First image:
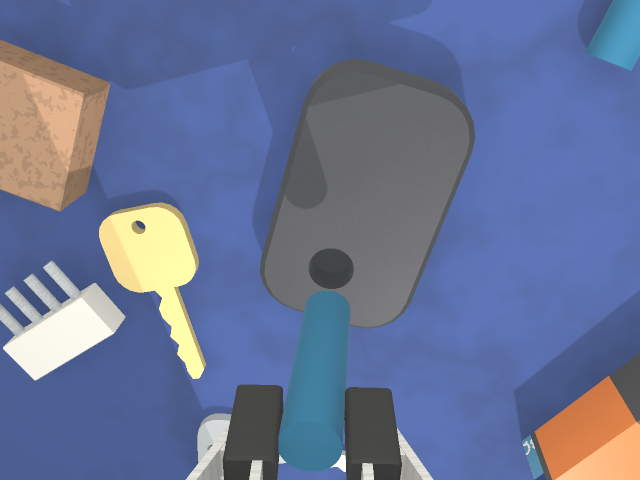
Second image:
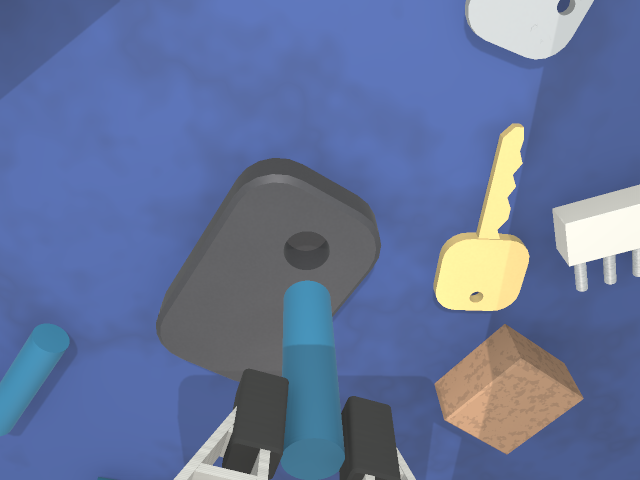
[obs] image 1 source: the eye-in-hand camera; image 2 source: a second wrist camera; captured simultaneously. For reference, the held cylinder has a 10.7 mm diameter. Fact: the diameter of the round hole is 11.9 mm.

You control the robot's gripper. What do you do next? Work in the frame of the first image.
It's lined up and straight, so guide it straight in.
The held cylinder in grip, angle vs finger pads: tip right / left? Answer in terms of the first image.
Right
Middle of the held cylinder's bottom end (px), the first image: (327, 310)
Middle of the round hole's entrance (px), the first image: (331, 269)
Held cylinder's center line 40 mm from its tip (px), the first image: (311, 434)
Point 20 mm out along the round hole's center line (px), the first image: (326, 308)
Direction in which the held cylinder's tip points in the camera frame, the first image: [0.08, -0.41, 0.91]
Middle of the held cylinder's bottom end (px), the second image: (307, 299)
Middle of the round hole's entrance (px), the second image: (306, 251)
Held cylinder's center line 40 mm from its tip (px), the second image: (312, 445)
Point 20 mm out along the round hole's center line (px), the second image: (308, 298)
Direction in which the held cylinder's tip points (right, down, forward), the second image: [-0.04, -0.53, 0.85]
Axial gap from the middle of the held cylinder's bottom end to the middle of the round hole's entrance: 21 mm
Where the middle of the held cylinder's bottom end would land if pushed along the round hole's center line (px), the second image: (305, 250)
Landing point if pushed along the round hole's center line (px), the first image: (332, 269)
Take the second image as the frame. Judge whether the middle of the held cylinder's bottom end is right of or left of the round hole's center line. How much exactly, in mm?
0 mm
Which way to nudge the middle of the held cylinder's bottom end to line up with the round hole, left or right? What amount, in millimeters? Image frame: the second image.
0 mm
